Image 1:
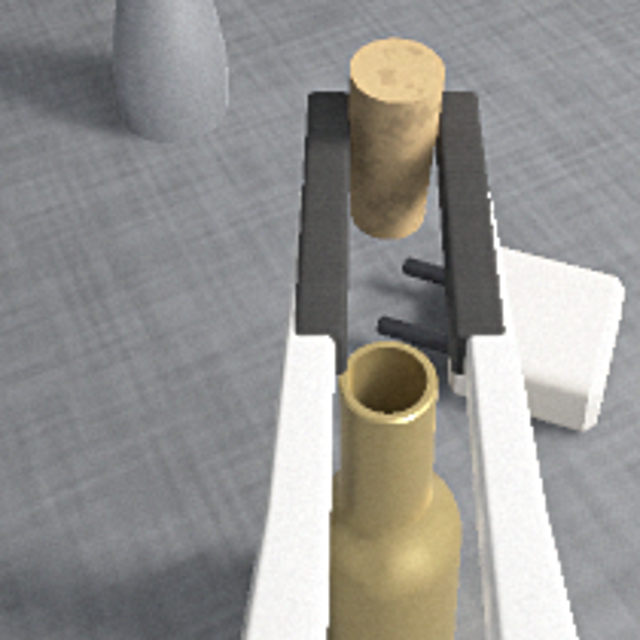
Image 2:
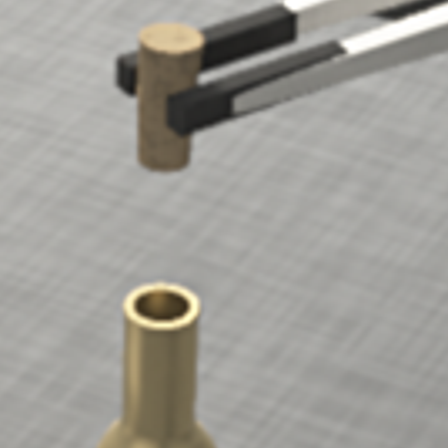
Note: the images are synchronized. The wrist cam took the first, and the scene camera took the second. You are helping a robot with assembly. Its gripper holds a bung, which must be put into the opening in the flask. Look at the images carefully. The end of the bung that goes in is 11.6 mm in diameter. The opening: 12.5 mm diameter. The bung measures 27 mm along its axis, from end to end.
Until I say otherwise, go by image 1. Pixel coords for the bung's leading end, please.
(387, 210)

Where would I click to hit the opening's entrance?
(387, 379)

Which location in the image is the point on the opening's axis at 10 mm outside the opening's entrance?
(388, 336)

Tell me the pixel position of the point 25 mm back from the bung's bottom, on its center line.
(396, 80)

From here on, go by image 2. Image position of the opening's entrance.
(162, 305)

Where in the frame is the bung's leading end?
(163, 160)

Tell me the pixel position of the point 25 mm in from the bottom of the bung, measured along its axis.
(170, 45)

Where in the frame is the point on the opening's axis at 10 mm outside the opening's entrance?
(163, 264)

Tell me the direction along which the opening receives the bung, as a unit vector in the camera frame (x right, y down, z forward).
[-0.06, 0.84, 0.54]

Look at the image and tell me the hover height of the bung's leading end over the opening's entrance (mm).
35 mm

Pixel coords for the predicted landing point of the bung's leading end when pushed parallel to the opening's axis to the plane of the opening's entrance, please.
(158, 308)

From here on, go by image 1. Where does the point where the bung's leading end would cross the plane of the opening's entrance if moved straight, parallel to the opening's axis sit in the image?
(385, 373)

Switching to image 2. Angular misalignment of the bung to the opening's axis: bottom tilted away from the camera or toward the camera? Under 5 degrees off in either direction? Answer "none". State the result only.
none

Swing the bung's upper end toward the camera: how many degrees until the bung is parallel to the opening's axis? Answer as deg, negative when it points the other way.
4

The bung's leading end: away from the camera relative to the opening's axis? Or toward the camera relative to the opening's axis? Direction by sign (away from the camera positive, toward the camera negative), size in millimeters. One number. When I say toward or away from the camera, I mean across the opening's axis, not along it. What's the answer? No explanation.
-1

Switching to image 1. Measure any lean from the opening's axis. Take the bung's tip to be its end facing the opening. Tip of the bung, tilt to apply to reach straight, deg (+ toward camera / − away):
3°
